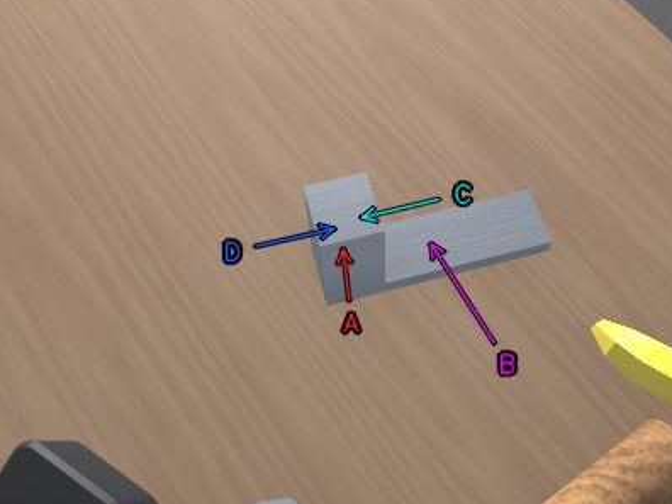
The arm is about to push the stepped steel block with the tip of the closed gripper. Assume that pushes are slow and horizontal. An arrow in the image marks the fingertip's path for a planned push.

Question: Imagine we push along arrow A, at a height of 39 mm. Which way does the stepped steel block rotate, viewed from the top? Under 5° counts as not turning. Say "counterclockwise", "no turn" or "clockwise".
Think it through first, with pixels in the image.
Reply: The push goes from (349, 300) to (343, 249).
In the image, it goes mostly up.
The center of mass is at (381, 240). Projected to the push's height, it's at (381, 227).
The push's line passes left of the center of mass.
Pushing up, left of the center of mass, turns it clockwise.
Answer: clockwise
